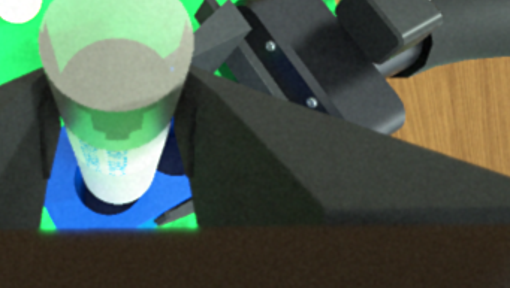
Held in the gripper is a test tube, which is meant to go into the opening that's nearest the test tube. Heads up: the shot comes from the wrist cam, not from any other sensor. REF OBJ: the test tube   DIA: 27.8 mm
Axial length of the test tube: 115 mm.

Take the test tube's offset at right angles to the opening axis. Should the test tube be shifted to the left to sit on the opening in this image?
Yes
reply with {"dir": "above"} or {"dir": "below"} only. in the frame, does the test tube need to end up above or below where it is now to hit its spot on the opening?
{"dir": "below"}
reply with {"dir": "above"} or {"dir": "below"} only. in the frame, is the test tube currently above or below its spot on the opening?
{"dir": "above"}
